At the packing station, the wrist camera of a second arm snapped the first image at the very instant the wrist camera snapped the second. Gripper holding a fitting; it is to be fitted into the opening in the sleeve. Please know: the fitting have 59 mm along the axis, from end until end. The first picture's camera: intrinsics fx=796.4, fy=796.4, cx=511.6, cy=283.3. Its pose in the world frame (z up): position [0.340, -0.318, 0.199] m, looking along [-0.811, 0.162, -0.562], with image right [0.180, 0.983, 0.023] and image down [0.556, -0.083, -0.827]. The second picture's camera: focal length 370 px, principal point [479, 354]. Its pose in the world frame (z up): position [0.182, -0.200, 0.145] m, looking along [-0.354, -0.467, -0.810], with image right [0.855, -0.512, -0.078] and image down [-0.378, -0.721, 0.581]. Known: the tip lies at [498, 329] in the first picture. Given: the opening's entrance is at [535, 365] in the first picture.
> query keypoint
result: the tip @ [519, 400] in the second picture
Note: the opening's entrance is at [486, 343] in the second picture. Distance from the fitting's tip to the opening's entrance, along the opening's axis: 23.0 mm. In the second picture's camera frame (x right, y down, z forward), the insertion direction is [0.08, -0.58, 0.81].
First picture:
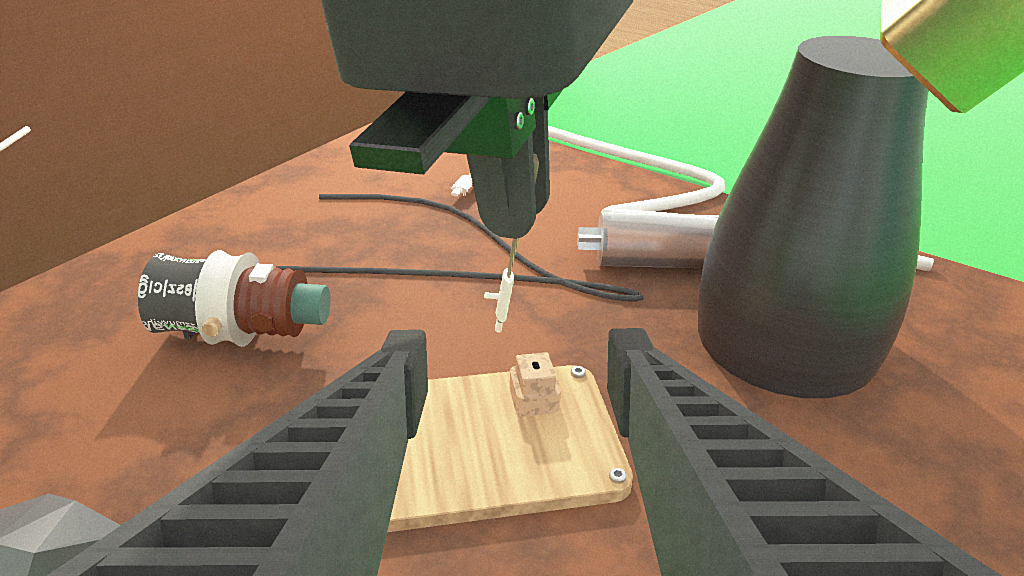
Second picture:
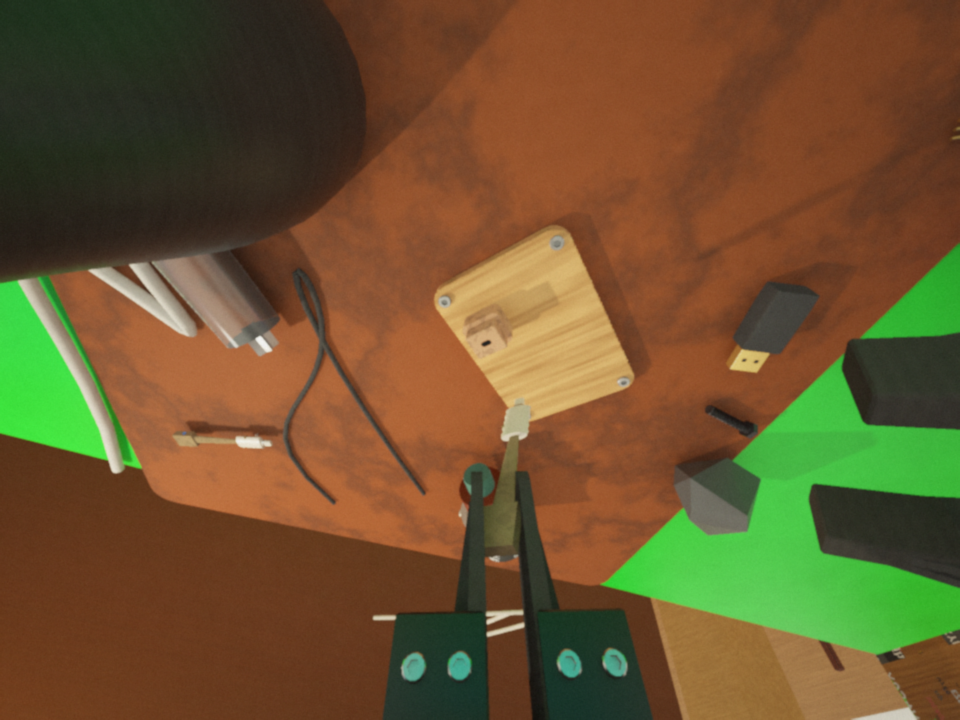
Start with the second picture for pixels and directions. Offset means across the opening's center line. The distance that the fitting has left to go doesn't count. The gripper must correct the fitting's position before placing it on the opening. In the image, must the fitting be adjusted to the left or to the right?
To the left

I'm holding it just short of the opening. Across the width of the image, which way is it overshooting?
To the right.

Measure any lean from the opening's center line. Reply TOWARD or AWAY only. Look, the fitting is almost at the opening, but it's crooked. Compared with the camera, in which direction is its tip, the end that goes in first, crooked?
AWAY

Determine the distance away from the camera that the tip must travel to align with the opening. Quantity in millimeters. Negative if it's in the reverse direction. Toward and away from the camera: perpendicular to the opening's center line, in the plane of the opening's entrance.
-8.8

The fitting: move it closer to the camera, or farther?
Closer

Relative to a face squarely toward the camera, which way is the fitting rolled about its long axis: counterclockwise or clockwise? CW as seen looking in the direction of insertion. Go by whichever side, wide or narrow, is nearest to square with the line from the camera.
Counterclockwise

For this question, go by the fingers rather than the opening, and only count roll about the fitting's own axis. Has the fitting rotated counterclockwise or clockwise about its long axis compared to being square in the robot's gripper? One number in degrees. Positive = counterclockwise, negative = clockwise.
24

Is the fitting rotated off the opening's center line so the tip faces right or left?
Right

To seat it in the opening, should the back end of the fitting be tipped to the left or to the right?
right

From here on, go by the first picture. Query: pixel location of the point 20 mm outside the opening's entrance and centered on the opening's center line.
[538, 319]

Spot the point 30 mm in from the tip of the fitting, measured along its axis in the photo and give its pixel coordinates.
[514, 247]

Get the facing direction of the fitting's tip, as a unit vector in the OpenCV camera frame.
[-0.17, 0.85, 0.50]

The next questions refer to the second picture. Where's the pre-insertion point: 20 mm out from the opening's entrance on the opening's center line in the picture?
[482, 374]

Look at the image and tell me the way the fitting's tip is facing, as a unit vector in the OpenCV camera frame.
[0.19, -0.48, 0.86]

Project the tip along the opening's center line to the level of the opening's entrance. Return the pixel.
[519, 362]

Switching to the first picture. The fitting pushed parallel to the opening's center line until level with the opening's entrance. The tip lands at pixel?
[497, 383]
